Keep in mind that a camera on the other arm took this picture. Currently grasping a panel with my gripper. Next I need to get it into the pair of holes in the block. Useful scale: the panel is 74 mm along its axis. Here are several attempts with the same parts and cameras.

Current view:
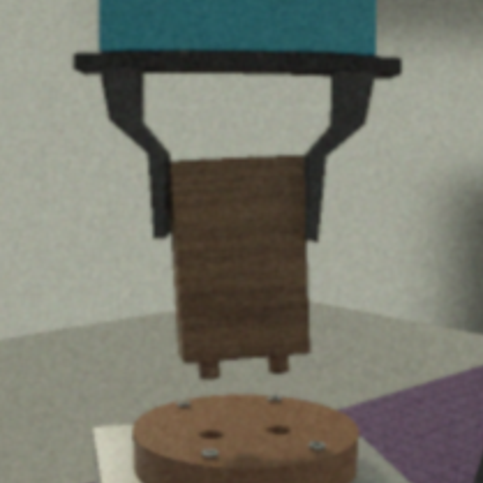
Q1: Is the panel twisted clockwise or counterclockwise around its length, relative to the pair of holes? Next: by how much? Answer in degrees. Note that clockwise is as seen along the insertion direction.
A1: Clockwise, 2 degrees

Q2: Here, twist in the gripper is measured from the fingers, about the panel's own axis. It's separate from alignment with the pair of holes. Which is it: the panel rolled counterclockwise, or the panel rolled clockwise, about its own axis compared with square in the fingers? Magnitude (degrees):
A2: Counterclockwise, 11 degrees

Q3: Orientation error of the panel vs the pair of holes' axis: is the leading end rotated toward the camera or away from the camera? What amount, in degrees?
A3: Toward, 1 degree

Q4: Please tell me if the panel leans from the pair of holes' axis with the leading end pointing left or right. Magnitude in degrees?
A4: Right, 3 degrees

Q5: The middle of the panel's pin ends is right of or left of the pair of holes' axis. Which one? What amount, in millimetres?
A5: Left, 1 mm
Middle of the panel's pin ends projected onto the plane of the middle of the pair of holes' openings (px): (243, 429)
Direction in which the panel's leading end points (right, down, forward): [0.06, 0.96, 0.27]

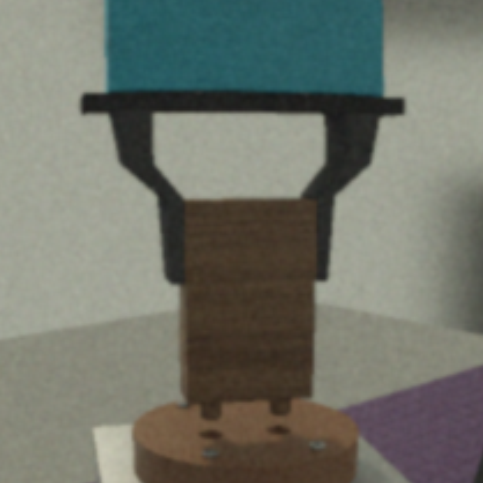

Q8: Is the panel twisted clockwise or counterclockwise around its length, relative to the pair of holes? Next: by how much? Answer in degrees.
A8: 0 degrees

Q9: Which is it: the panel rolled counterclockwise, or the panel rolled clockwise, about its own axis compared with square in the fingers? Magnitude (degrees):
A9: 0 degrees

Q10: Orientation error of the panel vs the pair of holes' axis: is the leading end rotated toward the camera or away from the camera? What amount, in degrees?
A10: 0 degrees

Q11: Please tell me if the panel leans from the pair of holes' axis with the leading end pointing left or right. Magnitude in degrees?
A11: 0 degrees

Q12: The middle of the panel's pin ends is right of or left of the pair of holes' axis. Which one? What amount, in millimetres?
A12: 0 mm
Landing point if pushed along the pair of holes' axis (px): (245, 432)
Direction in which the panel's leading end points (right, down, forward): [0.02, 0.96, 0.28]

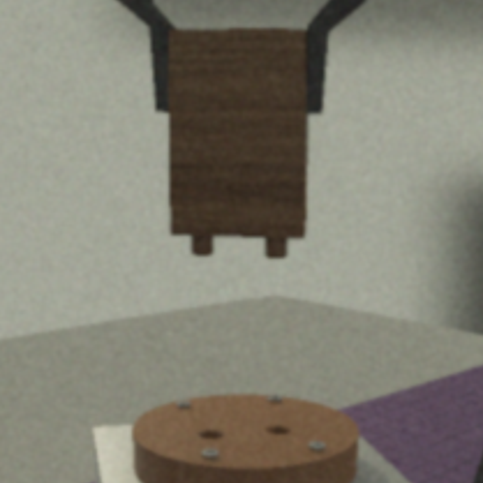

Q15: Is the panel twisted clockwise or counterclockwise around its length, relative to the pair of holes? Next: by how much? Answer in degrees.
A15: Clockwise, 20 degrees

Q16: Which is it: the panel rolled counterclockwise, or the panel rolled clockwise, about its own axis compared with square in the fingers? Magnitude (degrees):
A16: 0 degrees

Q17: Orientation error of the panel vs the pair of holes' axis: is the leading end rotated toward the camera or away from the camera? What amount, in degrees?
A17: Away, 2 degrees

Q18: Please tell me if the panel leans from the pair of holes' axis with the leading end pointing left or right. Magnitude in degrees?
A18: Left, 1 degree

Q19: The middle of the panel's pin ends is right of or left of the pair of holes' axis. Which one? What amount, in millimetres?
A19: Left, 3 mm
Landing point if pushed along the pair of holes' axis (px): (238, 432)
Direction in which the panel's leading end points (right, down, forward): [0.00, 0.95, 0.32]

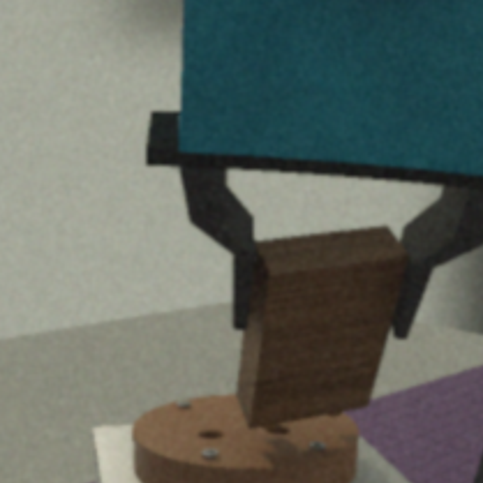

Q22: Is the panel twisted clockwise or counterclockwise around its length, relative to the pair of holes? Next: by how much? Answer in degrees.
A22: Counterclockwise, 6 degrees

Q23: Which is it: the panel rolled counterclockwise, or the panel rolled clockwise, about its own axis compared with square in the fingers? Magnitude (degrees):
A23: Counterclockwise, 17 degrees

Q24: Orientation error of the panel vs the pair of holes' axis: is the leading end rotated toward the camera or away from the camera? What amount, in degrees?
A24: Away, 31 degrees

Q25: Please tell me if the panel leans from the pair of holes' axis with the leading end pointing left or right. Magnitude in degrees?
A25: Left, 5 degrees

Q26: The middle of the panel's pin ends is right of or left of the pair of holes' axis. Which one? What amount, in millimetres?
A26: Right, 19 mm
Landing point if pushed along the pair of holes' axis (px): (299, 430)
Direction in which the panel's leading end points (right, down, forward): [-0.02, 0.67, 0.75]

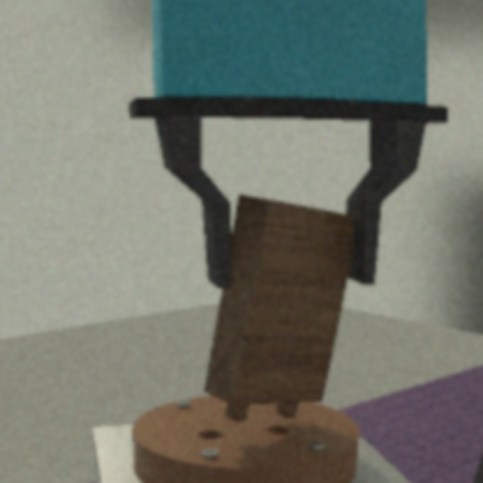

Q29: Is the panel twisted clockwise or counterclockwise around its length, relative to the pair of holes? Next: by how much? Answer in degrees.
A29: Counterclockwise, 29 degrees

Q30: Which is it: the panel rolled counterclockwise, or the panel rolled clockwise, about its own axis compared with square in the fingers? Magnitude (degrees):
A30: Counterclockwise, 29 degrees

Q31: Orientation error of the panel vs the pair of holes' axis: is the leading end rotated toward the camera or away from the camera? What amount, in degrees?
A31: Toward, 3 degrees

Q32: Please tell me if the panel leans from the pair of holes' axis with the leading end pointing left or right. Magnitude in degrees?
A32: Left, 10 degrees

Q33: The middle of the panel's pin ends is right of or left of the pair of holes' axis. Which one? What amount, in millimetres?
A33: Right, 5 mm
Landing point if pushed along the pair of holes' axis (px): (260, 430)
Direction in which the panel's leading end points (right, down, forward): [-0.16, 0.96, 0.25]

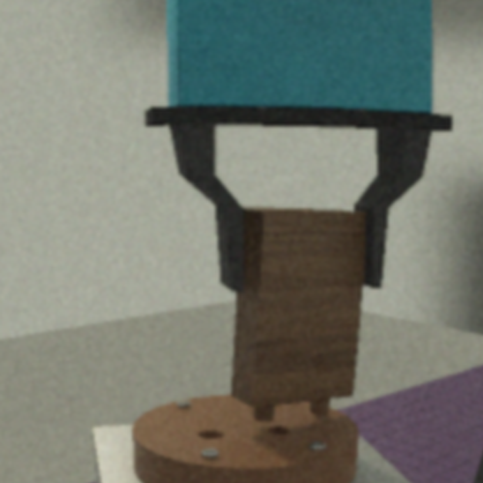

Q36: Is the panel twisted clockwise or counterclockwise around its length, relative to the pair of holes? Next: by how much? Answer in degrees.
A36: Counterclockwise, 18 degrees

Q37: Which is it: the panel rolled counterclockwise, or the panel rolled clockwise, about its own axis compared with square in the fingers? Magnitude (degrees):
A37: Counterclockwise, 18 degrees

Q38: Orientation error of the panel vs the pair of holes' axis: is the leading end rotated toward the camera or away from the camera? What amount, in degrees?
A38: 0 degrees

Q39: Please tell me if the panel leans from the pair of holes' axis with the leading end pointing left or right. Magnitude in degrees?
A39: Left, 3 degrees

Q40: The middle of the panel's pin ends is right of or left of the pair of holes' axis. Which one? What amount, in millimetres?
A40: Right, 16 mm
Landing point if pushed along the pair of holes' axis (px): (291, 420)
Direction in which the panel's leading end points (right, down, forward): [-0.04, 0.96, 0.28]

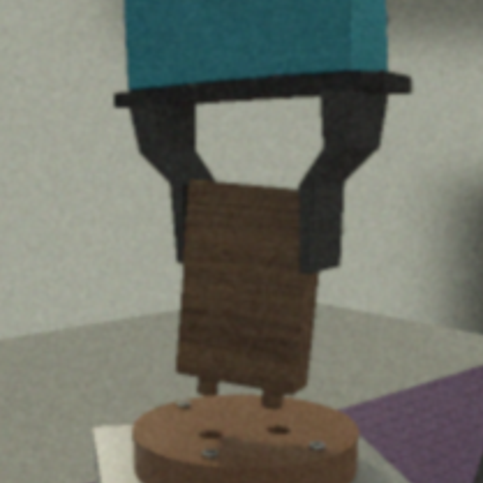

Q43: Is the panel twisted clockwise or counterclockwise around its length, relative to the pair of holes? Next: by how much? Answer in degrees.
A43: Clockwise, 35 degrees

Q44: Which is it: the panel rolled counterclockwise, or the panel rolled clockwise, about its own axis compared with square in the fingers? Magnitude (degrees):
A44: Counterclockwise, 13 degrees

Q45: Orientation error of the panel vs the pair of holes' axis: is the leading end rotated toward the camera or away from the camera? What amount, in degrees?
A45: Toward, 1 degree

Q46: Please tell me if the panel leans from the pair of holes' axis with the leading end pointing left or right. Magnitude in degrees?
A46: Left, 5 degrees

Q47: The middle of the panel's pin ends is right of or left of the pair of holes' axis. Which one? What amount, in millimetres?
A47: Left, 2 mm
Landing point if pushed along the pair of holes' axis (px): (238, 429)
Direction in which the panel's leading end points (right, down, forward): [-0.07, 0.96, 0.27]

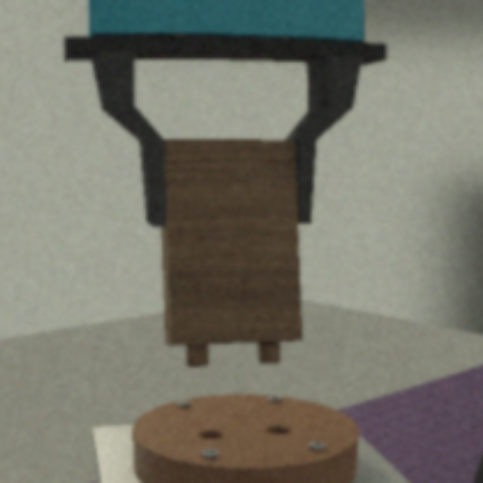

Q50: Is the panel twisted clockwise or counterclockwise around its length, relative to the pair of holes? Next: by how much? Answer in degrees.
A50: 0 degrees

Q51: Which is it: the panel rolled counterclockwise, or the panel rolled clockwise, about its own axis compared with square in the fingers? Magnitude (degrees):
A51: 0 degrees

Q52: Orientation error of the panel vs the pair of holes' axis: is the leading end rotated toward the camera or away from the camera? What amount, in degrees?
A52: Toward, 12 degrees

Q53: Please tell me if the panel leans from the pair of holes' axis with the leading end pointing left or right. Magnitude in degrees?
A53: Right, 2 degrees

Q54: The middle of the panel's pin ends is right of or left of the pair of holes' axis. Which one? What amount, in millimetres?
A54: Left, 4 mm
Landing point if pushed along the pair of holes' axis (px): (233, 439)
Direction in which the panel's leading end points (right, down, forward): [0.04, 1.00, 0.08]
